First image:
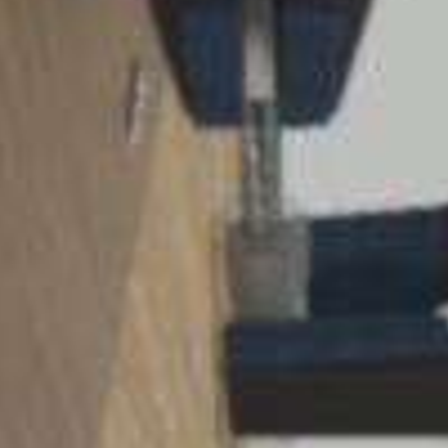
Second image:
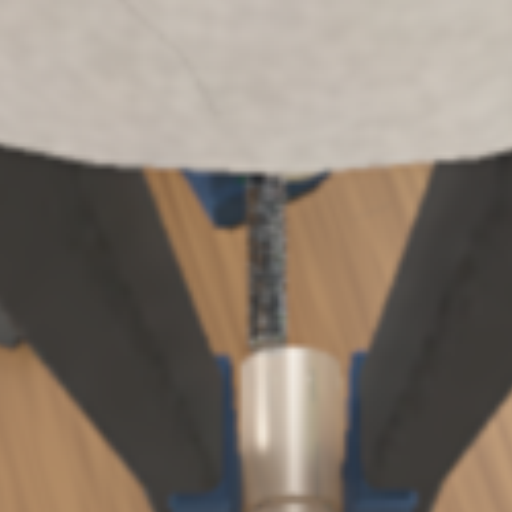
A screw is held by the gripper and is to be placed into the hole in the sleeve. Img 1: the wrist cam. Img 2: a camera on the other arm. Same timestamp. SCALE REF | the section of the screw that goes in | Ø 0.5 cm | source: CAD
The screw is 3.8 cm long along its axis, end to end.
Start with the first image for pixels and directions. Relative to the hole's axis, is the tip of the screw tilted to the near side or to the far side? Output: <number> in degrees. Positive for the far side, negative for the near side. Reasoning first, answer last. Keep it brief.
If it were straight, the screw would be seen about 45° from end-on
It's seen about 44° from end-on
Its tail end leans 45 - 44 = 1° to the near side, so its tip points to the far side
Final answer: 1
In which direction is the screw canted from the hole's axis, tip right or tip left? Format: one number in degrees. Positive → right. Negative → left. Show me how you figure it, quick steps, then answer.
Tip at (261, 220)
30 mm back along its center line: (260, 24)
If it were straight, that would be at (263, 23)
The difference has a component of 3.0 px left
At about 9.34 px/mm, that's 3.0 / 9.34 = 0.3 mm
Its tail end leans asin(0.3 / 30) = 1° that way, so its tip points right
Final answer: 1
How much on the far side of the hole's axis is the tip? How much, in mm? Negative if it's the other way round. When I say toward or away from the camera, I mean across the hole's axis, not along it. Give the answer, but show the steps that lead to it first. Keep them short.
The first image: tip at (261, 220), hole at (259, 220)
The second image: tip at (267, 349), hole at (291, 370)
Let g be the gap along the axis, d the offset away from the first image's camera, and s the offset to the right in the first image
s ≈ 0.2 mm
In the first image it looks 0.0 mm out along the axis: 0.7 g + 0.71 d = 0.0
In the second image it looks -2.8 mm across the axis (right is positive): 1.0 d - 0.01 s = -2.8
Solving: g = 2.8 mm, d = -2.8 mm
Final answer: -2.8
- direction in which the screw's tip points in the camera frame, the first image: [-0.02, 0.73, 0.68]
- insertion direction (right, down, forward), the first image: [-0.03, 0.73, 0.68]
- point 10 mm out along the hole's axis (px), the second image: (290, 296)
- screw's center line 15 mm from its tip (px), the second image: (266, 239)
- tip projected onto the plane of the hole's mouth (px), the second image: (267, 370)
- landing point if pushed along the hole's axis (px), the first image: (261, 236)
